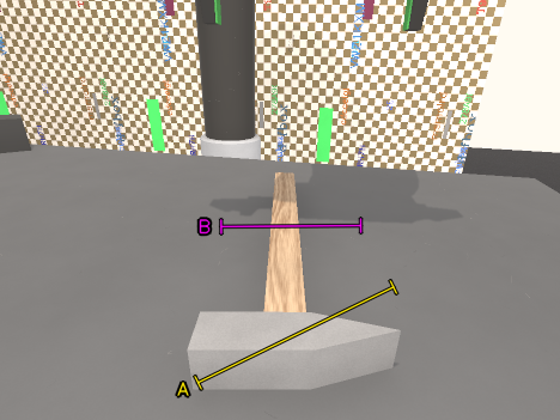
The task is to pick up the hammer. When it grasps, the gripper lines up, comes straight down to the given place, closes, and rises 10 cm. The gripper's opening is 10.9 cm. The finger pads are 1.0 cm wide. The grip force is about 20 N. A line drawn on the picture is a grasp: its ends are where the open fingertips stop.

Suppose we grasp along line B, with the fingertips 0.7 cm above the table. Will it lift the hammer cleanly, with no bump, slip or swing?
No
